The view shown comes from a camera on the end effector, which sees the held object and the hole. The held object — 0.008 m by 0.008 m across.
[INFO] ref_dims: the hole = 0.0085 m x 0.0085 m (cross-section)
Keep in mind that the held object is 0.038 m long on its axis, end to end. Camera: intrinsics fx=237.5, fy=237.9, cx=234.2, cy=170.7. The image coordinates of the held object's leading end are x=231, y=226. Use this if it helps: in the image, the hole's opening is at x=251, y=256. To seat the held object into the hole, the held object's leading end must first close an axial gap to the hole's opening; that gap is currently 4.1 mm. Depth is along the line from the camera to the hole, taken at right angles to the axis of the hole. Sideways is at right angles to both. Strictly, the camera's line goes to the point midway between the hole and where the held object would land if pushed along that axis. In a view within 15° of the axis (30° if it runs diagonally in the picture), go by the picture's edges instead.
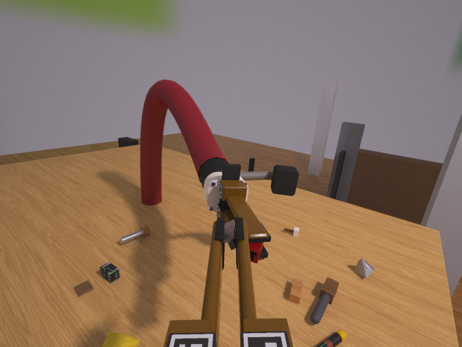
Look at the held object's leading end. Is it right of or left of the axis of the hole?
left
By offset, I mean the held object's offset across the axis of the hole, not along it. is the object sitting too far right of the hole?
no
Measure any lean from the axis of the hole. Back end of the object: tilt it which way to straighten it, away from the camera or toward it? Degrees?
Away from the camera, 19°
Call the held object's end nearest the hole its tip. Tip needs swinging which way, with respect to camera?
Toward the camera.
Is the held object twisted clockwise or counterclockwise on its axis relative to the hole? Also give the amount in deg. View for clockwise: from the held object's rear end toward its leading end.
Can't tell exactly from this view: somewhere between 29° counterclockwise and 58° counterclockwise. A closer look or another angle would help.
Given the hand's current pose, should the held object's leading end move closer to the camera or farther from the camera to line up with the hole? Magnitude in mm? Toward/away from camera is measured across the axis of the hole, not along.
18.9 mm farther
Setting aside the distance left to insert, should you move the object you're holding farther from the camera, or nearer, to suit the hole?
Farther
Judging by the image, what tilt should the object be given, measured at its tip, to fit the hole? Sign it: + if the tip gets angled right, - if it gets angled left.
11°
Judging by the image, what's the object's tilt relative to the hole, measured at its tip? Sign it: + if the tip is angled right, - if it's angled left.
-11°
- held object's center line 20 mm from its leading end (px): x=231, y=234
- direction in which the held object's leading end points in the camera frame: [-0.01, -0.06, 1.00]
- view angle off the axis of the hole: 38°
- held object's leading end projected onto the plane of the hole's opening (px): x=233, y=223
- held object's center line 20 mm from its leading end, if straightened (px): x=222, y=239
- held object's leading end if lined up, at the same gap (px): x=250, y=259
